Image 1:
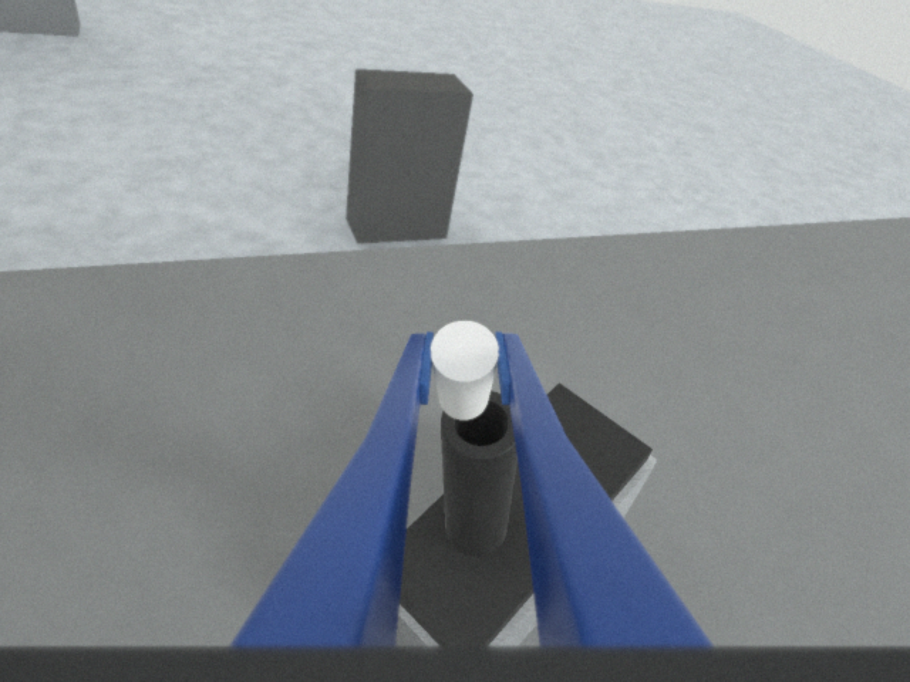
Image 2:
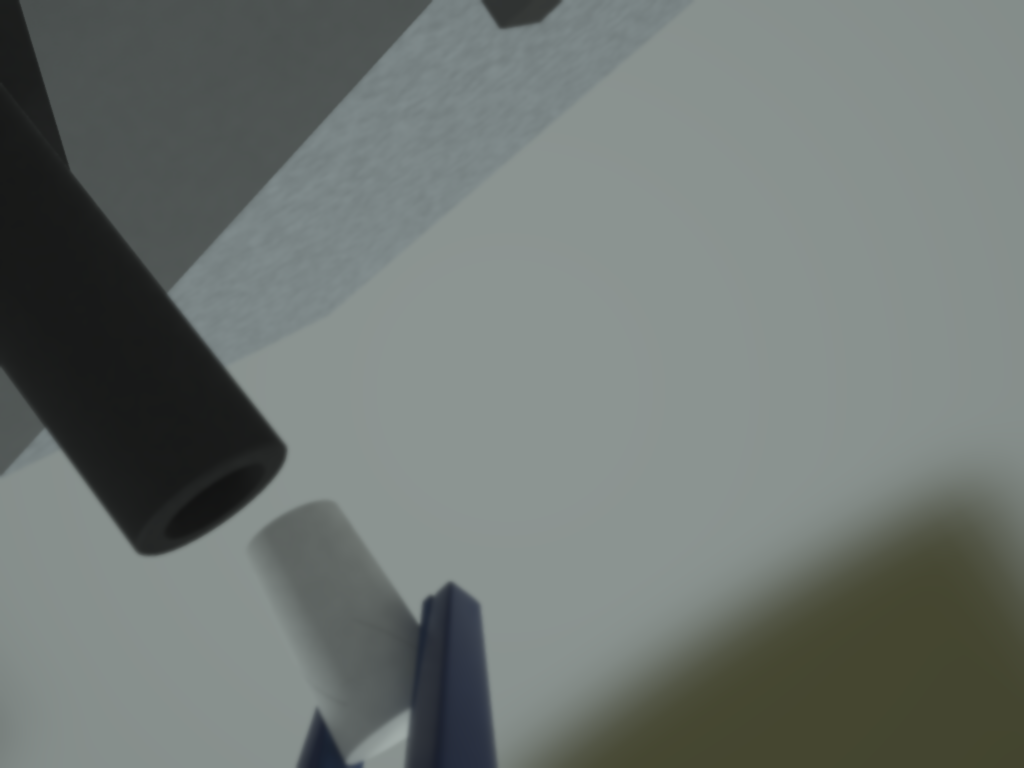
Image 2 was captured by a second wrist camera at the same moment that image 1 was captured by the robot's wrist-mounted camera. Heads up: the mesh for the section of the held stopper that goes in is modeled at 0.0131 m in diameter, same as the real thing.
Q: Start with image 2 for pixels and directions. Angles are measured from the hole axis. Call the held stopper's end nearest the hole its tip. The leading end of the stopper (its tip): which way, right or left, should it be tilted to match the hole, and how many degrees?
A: Left, 7°

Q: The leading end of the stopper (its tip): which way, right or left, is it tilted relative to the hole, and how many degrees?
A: Right, 7°

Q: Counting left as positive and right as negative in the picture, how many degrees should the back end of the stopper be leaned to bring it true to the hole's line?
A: -7°

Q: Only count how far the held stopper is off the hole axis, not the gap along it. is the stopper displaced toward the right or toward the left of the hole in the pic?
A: toward the right

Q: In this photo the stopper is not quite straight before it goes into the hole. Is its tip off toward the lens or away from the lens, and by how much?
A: Away from the lens, 10°

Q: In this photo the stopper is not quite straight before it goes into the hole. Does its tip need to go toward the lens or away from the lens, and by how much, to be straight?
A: Toward the lens, 10°

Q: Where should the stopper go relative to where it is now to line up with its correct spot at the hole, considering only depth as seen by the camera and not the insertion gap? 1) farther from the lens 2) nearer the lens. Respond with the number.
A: 1
